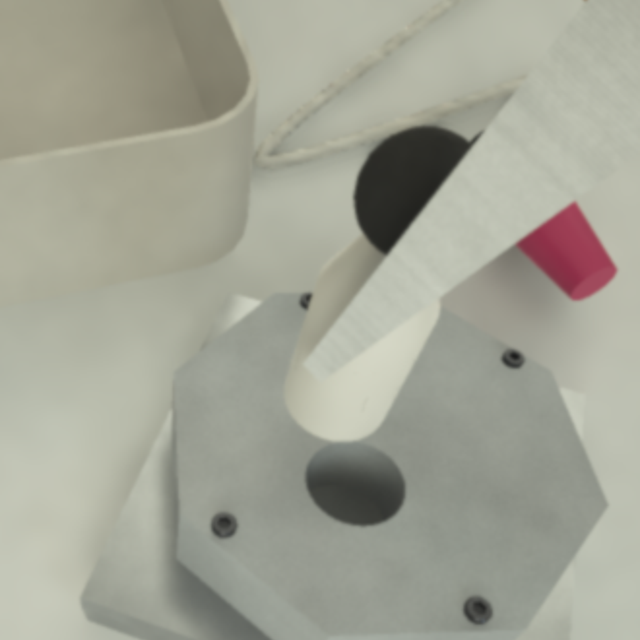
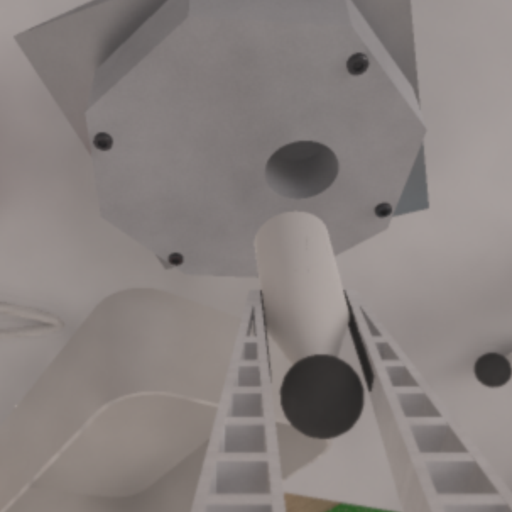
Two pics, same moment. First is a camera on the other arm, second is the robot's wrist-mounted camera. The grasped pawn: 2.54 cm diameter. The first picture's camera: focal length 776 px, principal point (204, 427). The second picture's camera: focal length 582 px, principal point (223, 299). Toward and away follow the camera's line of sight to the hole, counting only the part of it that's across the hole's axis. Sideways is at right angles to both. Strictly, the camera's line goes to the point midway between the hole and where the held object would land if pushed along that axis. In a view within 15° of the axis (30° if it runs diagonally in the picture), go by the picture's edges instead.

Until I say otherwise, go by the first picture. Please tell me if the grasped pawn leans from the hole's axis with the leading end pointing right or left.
Left

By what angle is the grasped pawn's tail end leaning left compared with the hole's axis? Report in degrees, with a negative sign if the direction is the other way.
-3.6

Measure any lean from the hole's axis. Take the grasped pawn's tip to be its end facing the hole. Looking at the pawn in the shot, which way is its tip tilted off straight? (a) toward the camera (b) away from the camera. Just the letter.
b

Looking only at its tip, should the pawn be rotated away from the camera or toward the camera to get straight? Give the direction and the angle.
Toward the camera, 4.4°

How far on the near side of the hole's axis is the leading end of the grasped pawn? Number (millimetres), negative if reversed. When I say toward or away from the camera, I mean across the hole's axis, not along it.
-7.6

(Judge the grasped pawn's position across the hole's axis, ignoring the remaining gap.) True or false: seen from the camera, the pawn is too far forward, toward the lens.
False
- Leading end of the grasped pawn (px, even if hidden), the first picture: (334, 397)
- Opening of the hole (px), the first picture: (355, 482)
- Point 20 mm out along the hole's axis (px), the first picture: (373, 435)
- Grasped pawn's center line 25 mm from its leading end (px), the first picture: (361, 334)
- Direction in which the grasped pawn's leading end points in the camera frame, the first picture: [-0.09, 0.52, 0.85]
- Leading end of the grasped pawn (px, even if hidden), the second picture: (290, 239)
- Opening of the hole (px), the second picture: (301, 171)
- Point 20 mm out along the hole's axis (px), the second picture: (306, 211)
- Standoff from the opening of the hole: 19.8 mm
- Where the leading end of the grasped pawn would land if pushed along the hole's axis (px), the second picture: (287, 199)
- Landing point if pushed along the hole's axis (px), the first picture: (320, 445)

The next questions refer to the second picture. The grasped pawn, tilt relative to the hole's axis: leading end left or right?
Left

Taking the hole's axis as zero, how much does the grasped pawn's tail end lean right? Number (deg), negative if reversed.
3.9

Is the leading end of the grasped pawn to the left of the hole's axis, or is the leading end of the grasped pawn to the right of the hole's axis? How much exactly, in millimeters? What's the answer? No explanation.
6.2 mm left

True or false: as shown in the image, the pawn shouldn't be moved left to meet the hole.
True
